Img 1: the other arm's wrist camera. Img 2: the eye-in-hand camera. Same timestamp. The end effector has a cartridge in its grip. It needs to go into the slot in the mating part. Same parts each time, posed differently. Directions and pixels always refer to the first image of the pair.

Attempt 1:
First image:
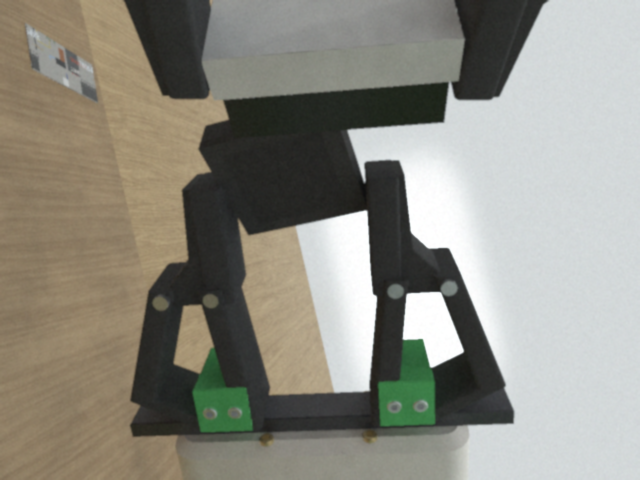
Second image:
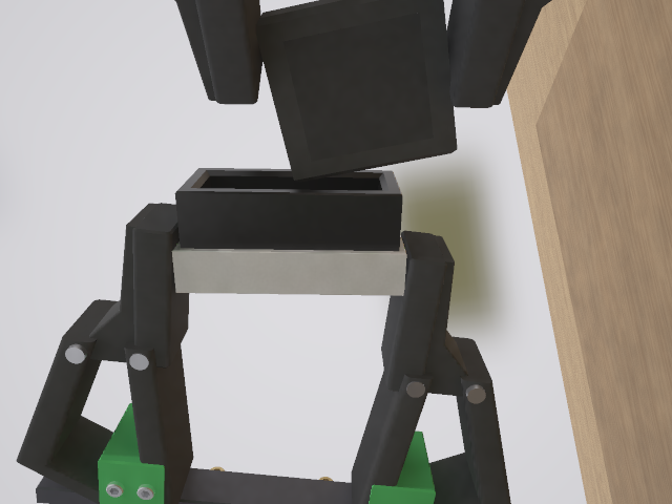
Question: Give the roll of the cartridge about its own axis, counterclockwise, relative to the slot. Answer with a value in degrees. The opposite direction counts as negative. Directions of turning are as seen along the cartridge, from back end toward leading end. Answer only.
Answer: 0

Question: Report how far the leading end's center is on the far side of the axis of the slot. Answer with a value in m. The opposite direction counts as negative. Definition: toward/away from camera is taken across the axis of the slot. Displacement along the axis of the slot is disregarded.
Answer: 0.0031

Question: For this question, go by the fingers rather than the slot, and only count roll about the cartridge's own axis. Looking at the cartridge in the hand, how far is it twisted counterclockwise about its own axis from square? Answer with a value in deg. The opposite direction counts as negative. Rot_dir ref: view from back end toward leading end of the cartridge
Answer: 1

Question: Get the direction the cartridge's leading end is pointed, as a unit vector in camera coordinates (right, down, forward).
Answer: [-0.30, -0.67, -0.68]

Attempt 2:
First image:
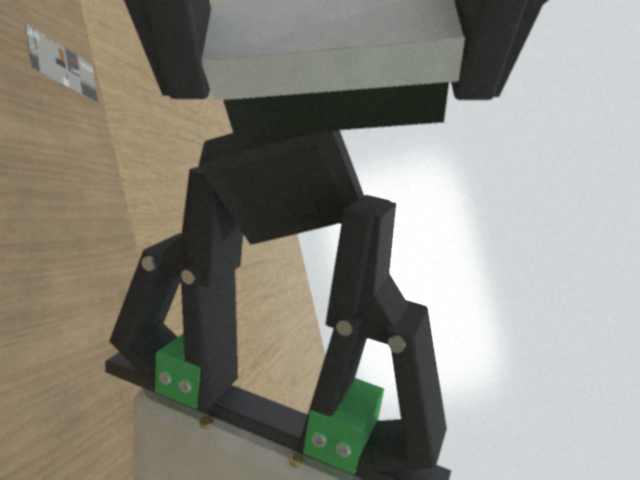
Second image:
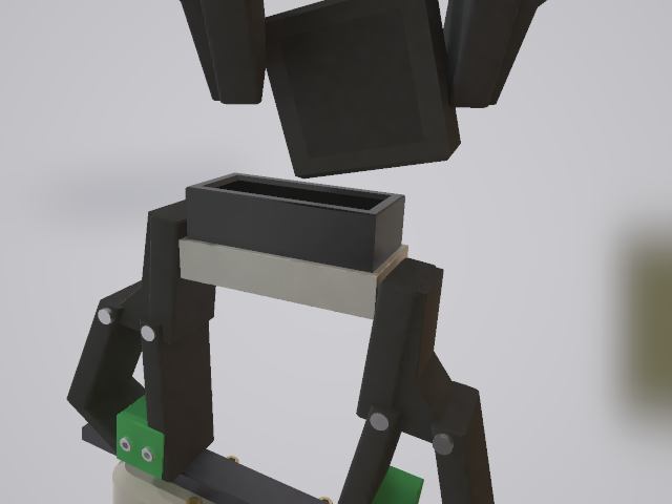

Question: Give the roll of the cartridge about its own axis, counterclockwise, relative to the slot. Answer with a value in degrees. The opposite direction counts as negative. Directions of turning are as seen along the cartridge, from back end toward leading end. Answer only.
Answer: -1

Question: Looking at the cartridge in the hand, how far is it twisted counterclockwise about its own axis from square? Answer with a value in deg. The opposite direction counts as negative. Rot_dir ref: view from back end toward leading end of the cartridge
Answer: -24

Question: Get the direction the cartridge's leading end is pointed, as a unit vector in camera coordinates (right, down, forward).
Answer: [-0.33, -0.64, -0.69]

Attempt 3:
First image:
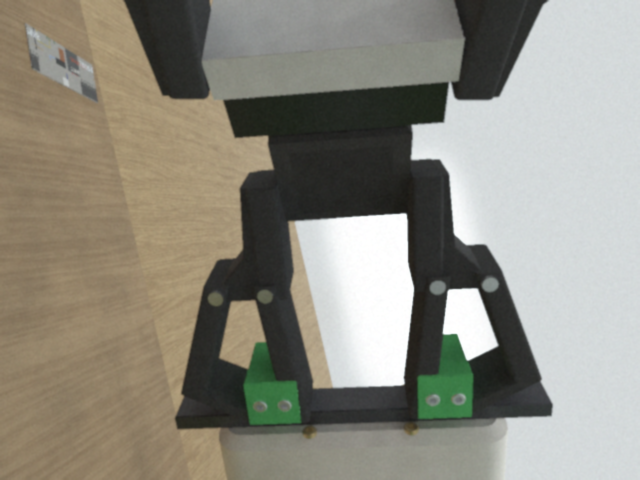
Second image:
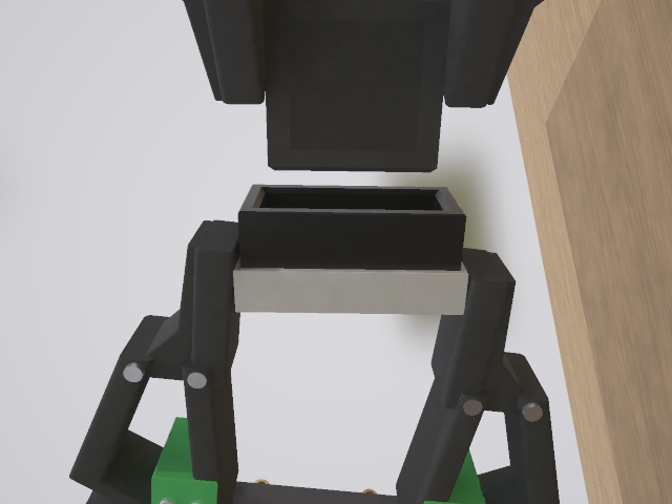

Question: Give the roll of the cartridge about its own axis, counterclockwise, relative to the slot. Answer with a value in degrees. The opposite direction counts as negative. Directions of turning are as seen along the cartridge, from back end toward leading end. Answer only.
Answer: 0

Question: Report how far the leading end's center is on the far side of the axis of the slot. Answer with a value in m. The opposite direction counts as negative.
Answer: 0.0000

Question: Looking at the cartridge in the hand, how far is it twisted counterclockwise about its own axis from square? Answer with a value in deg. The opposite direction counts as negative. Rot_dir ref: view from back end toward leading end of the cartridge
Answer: 0

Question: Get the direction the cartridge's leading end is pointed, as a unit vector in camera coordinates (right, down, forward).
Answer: [-0.09, -0.57, -0.82]

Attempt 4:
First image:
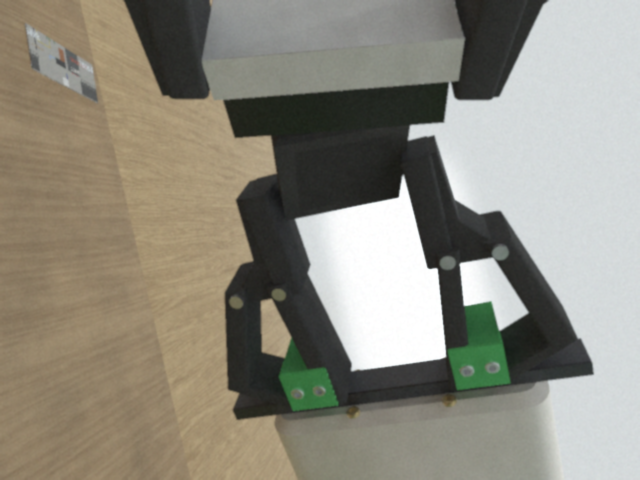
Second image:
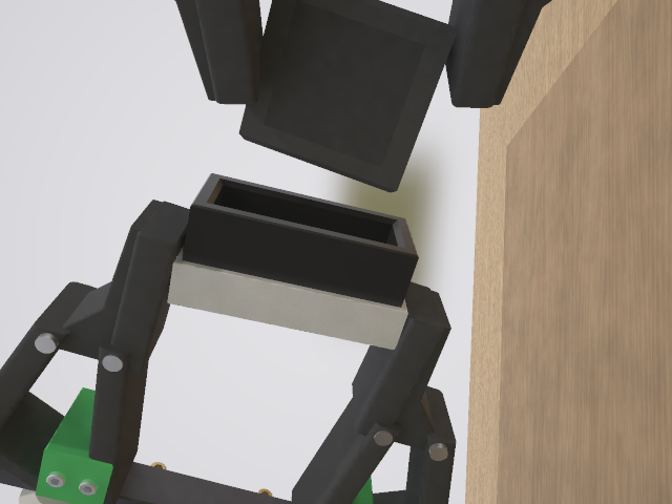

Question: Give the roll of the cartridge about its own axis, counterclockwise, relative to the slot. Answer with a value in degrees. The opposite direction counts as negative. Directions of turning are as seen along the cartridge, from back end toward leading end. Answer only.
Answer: -12

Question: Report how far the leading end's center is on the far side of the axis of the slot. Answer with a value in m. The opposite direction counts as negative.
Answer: 0.0049

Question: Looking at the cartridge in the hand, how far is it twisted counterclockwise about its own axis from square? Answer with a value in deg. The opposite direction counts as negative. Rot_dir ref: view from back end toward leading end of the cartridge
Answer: -11

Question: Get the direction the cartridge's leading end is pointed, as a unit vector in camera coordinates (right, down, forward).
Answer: [-0.03, -0.55, -0.84]

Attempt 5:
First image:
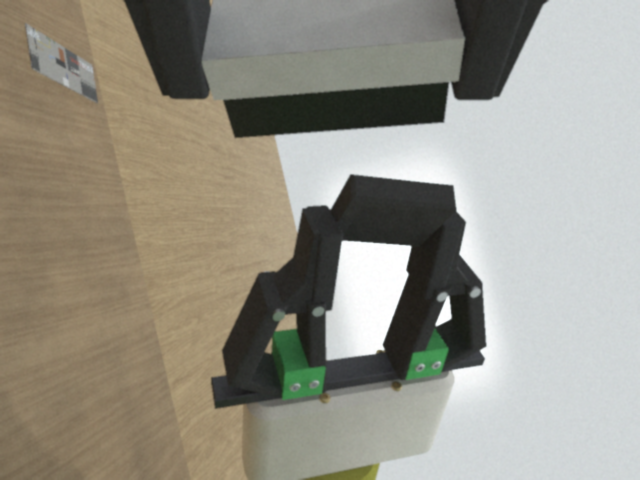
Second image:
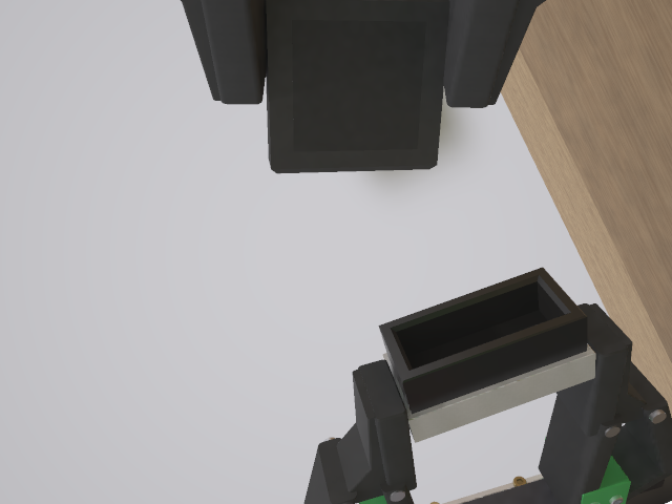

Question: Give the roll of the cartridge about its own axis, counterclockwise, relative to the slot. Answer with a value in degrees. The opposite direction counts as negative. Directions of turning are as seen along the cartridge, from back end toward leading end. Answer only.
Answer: -1

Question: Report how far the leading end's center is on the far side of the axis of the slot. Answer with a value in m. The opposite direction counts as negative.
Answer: 0.0120

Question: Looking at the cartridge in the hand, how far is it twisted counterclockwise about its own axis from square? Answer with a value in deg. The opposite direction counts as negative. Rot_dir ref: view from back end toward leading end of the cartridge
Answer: 9

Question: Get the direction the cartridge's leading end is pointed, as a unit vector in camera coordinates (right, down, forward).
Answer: [0.23, -0.38, -0.89]

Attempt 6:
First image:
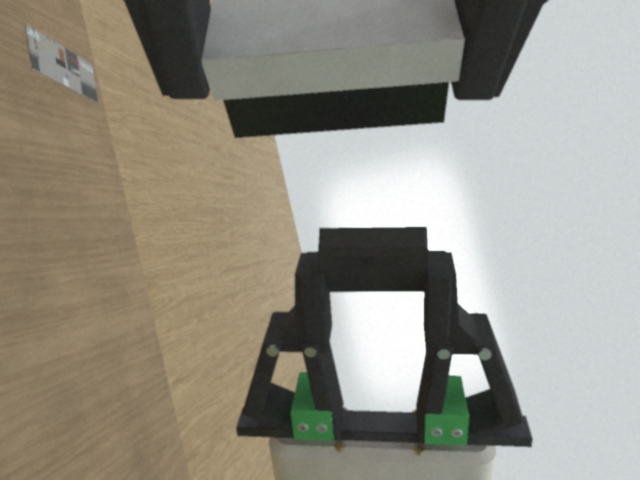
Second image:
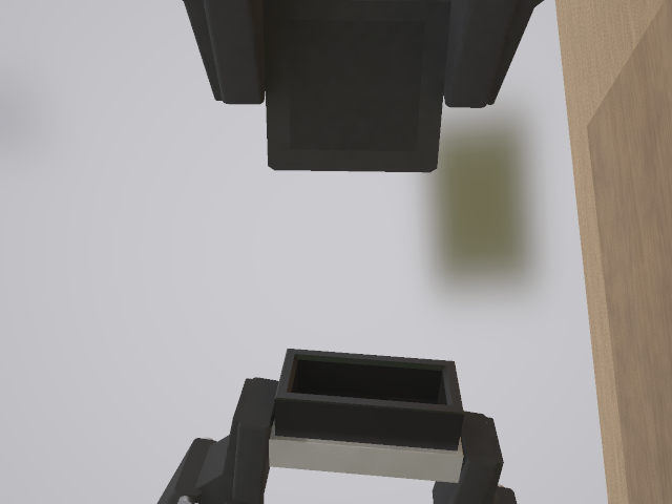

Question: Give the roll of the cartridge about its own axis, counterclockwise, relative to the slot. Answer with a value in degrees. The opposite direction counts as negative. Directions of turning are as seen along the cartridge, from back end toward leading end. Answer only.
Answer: 4

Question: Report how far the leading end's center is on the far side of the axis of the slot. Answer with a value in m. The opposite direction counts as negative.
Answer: 0.0002

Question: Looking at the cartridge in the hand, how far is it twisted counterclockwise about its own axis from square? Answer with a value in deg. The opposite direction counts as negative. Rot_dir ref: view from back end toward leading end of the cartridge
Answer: 0

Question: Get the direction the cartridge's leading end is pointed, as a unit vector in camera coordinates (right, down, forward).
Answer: [-0.12, -0.49, -0.86]
